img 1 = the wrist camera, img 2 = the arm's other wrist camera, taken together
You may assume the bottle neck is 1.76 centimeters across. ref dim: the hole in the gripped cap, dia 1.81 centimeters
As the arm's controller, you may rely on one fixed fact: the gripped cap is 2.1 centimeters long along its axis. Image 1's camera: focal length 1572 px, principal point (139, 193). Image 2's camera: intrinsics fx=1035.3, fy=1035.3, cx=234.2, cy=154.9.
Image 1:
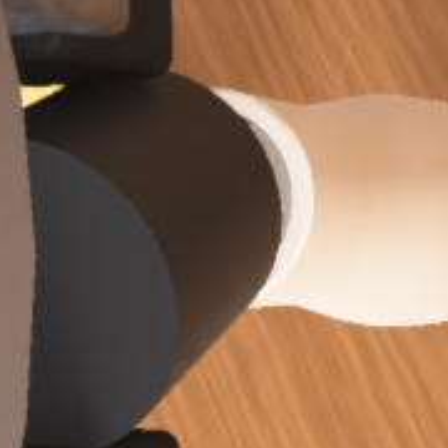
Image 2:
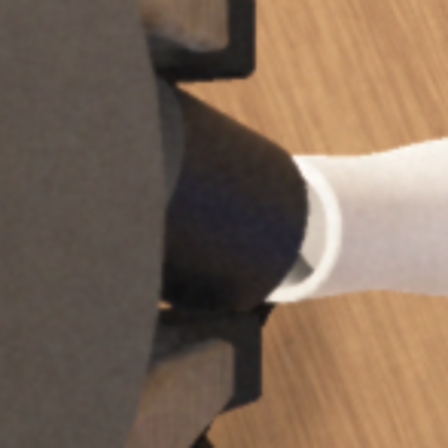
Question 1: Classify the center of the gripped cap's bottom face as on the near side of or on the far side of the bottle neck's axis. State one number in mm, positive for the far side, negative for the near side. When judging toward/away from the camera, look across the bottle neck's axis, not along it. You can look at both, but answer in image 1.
0.6
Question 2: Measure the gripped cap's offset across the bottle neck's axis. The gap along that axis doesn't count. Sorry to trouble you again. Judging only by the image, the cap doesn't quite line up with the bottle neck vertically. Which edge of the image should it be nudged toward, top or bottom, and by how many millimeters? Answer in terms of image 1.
Top, 0.7 mm
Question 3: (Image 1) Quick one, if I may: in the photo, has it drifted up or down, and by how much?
Down, 0.7 mm
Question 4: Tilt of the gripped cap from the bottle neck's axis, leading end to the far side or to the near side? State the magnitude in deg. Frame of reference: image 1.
3° to the far side
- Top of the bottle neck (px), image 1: (205, 199)
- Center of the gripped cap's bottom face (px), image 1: (146, 205)
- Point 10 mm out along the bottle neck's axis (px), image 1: (151, 196)
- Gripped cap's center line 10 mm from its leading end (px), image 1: (90, 247)
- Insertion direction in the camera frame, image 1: [0.43, 0.03, 0.90]
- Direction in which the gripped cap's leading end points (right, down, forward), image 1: [0.38, -0.28, 0.88]
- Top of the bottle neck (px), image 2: (276, 228)
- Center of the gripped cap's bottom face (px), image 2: (231, 226)
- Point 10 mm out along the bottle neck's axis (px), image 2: (225, 231)
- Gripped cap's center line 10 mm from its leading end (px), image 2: (173, 199)
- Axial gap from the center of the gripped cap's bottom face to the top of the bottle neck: 9.6 mm
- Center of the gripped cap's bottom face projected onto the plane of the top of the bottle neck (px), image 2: (281, 223)
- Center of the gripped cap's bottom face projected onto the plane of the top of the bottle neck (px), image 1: (198, 207)
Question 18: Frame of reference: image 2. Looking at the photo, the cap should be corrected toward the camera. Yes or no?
No
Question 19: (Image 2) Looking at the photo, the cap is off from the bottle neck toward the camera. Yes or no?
Yes
